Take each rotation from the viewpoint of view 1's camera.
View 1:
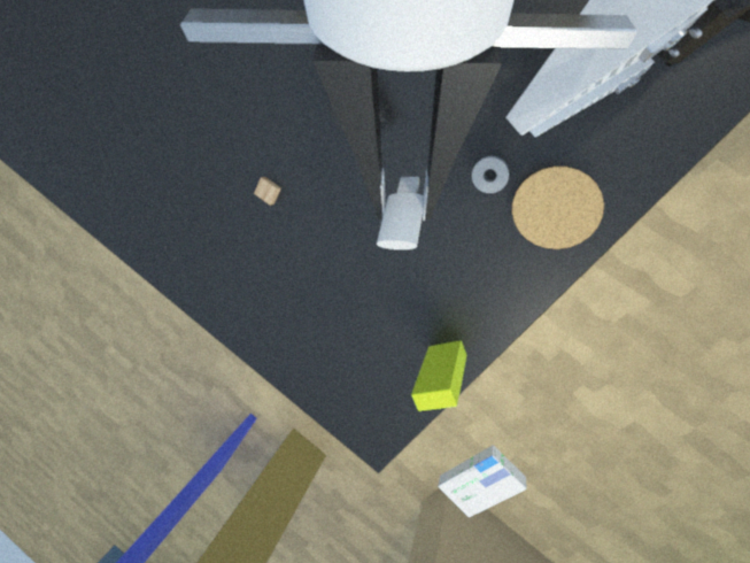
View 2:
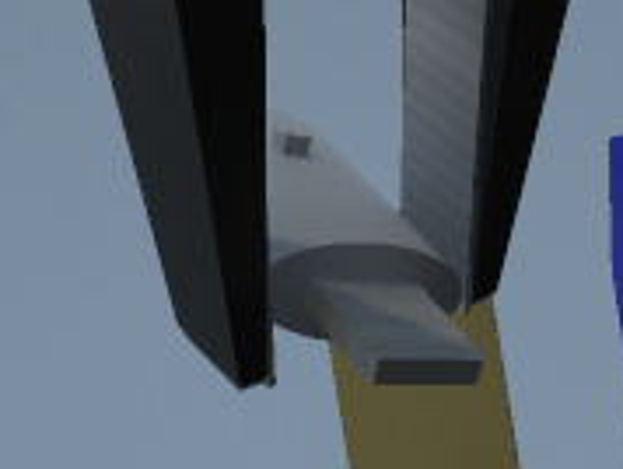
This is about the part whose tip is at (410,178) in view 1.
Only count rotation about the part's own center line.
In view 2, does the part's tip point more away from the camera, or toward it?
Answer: Toward

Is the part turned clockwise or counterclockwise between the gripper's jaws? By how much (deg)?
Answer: Counterclockwise, 16°

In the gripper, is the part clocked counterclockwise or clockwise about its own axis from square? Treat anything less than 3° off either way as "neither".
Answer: Counterclockwise
